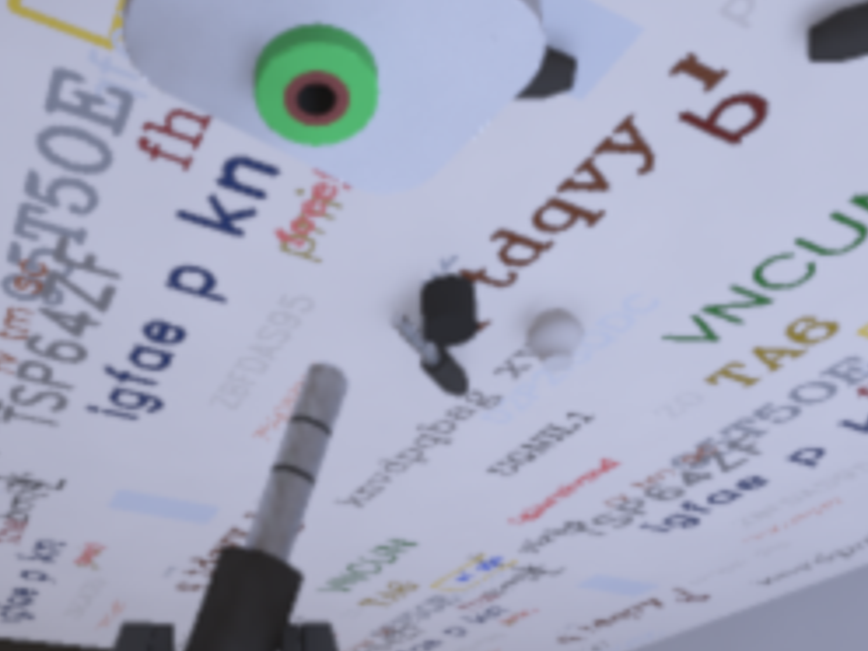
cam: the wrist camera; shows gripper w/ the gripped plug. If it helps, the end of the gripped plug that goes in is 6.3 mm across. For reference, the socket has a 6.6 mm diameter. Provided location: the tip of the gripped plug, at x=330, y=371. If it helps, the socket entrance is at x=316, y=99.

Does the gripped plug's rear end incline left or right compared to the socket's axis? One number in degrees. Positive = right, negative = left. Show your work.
Tip at x=330, y=371
30 mm back along its center line: x=262, y=564
If it were straight, that would be at x=335, y=569
The difference has a component of 73.1 px left
At about 7.53 px/mm, that's 73.1 / 7.53 = 9.7 mm
Its rear end leans asin(9.7 / 30) = 19° that way, so its tip points right
Final answer: -19
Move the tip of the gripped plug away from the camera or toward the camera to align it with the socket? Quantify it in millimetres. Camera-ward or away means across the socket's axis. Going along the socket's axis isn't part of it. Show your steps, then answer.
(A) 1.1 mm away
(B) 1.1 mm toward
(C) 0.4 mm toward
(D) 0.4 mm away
Tip at x=330, y=371, socket at x=316, y=99
Gap along the axis ≈ 50.0 mm
Pushed straight in, it lands at x=323, y=93
Its miss has a component of 5.7 px toward the camera
Scale that way ≈ 5.29 px/mm
Offset = 5.7 / 5.29 = 1.1 mm
Final answer: A
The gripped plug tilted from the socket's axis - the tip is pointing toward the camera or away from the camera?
Toward
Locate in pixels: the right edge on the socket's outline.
x=337, y=99
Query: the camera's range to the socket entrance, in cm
17.2 cm
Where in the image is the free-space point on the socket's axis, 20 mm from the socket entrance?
x=318, y=203
